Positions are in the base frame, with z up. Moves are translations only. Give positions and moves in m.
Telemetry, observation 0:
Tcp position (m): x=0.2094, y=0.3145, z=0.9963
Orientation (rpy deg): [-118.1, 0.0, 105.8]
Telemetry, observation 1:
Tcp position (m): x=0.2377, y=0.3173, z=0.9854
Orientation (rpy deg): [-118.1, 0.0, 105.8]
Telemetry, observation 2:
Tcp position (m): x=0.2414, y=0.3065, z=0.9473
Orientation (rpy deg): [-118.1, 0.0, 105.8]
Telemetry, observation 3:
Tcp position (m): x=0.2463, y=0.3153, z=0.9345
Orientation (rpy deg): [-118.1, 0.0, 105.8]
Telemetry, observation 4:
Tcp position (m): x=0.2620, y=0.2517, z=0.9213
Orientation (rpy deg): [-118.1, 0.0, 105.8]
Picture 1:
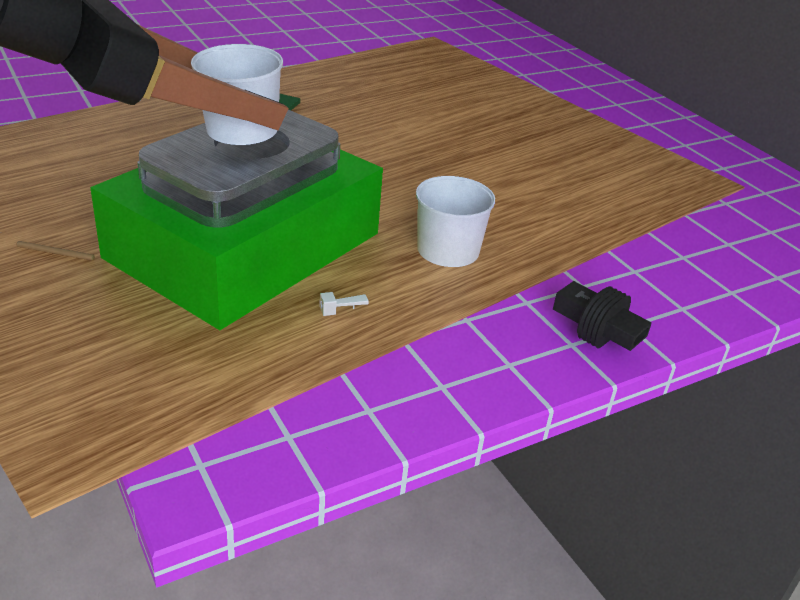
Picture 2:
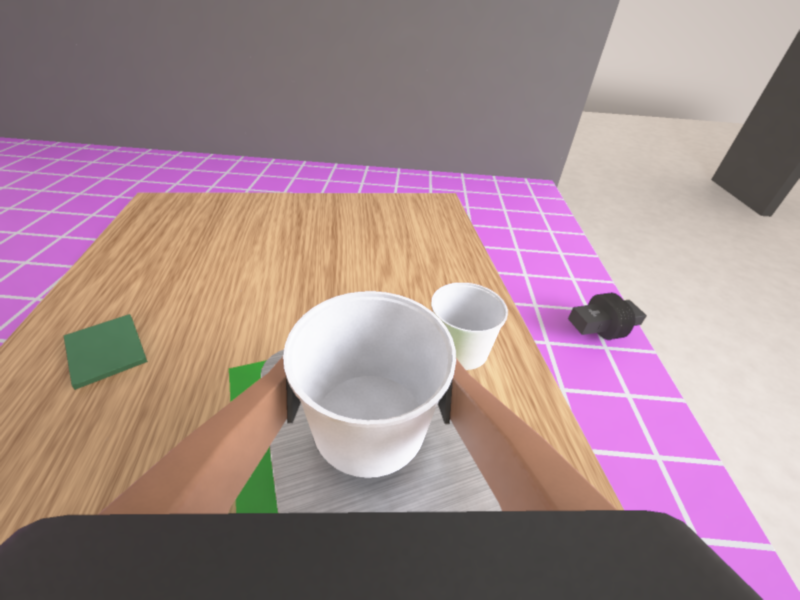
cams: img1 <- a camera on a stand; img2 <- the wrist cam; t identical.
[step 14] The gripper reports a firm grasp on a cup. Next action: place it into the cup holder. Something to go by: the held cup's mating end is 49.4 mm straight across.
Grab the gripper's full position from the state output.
x=0.2620, y=0.2517, z=0.9213
